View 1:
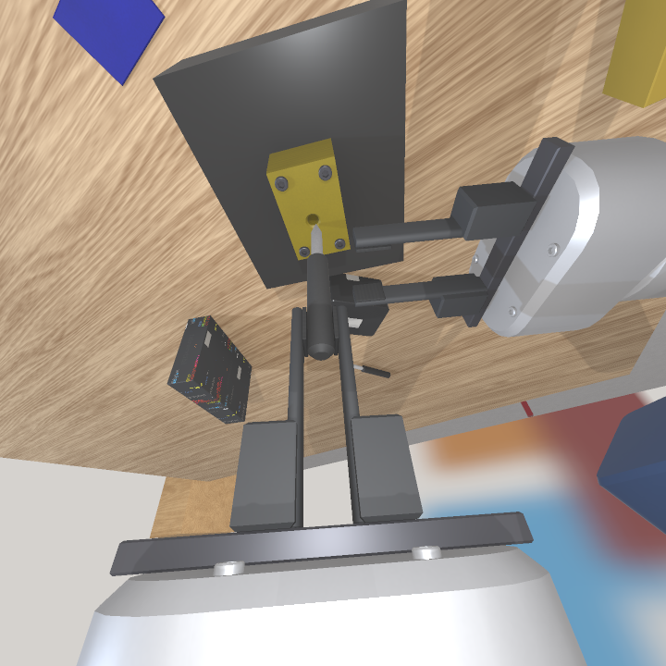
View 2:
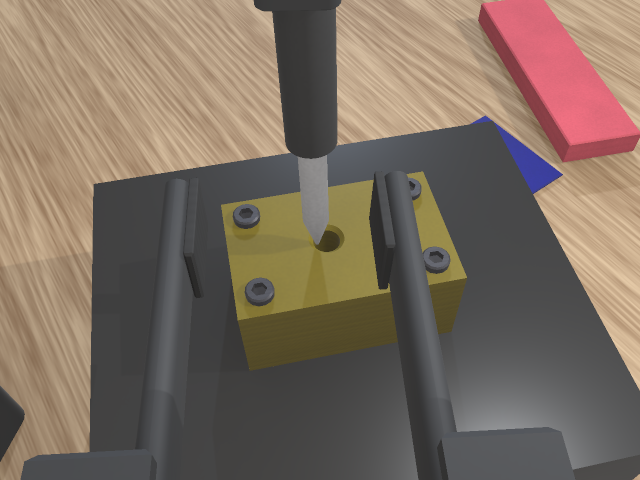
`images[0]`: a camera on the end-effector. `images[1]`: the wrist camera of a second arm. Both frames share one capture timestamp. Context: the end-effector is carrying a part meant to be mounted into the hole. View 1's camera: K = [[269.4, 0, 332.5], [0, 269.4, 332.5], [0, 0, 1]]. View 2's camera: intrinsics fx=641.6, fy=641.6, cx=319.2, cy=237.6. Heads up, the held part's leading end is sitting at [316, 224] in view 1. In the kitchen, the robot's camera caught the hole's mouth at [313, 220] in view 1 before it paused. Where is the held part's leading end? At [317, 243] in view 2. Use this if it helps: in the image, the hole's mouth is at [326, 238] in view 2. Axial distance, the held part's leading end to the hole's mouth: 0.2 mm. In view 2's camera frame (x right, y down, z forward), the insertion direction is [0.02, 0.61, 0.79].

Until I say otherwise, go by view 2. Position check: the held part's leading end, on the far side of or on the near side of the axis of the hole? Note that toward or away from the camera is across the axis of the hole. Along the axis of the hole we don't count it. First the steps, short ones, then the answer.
View 2: tip at [317, 243], hole at [326, 238]
View 1: tip at [316, 224], hole at [313, 220]
Let g be the gap along the axis, d the offset away from view 2's camera, and s the offset to the right in view 2
s ≈ -2.1 mm
In view 2 it looks -1.0 mm out along the axis: 0.61 g + 0.79 d + 0.01 s = -1.0
In view 1 it looks 1.4 mm across the axis (right is positive): -1.0 d - 0.02 s = 1.4
Solving: g = 0.2 mm, d = -1.4 mm
Answer: near side

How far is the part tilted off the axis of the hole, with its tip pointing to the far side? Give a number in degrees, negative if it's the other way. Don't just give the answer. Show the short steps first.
If it were straight, the part would be seen about 37° from end-on
It's seen about 38° from end-on
Its tail end leans 38 - 37 = 1° to the far side, so its tip points to the near side
Answer: -1

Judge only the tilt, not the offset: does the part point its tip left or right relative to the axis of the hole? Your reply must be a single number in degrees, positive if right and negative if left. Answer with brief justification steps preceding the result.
Tip at [317, 243]
50 mm back along its center line: [306, 57]
If it were straight, that would be at [310, 60]
The difference has a component of 3.9 px left
At about 6.06 px/mm, that's 3.9 / 6.06 = 0.6 mm
Its tail end leans asin(0.6 / 50) = 1° that way, so its tip points right
Answer: 1

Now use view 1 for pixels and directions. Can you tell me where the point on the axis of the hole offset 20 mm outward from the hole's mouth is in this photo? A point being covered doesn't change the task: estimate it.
[314, 242]

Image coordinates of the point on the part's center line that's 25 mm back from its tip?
[317, 253]

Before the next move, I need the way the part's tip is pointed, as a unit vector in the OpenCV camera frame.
[-0.06, -0.80, 0.60]

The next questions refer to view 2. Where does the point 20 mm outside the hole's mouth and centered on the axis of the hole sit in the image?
[325, 178]

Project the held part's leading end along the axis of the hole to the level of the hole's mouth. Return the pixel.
[317, 243]

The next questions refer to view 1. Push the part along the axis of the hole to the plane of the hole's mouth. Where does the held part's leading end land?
[316, 224]

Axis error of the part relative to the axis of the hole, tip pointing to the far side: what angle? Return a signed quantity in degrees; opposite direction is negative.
-1

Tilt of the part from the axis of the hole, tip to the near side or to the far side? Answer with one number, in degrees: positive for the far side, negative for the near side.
-1

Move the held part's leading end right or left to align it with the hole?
left

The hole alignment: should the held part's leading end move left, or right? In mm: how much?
1.4 mm left
